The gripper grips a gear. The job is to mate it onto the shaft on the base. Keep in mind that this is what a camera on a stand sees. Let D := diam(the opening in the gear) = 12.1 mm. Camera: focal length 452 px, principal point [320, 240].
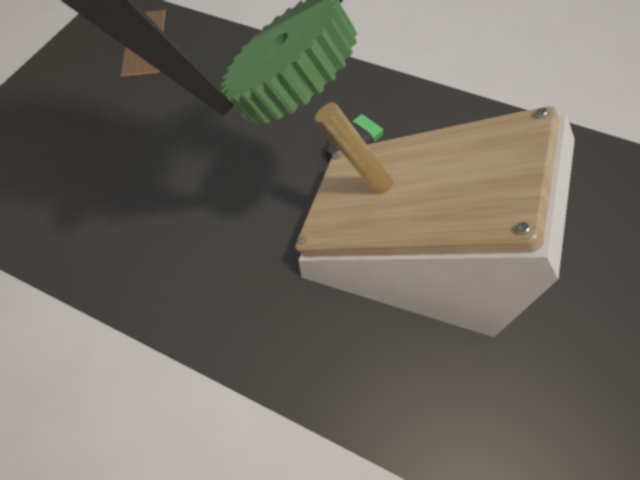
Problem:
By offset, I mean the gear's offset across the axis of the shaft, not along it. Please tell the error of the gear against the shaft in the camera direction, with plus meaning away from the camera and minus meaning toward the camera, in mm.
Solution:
-4.5 mm
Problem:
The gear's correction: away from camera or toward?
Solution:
Away from the camera.
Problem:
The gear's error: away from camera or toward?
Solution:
Toward the camera.
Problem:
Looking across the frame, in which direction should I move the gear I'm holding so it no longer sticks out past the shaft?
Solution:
To the left.
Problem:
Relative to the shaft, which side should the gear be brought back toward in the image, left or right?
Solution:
Left
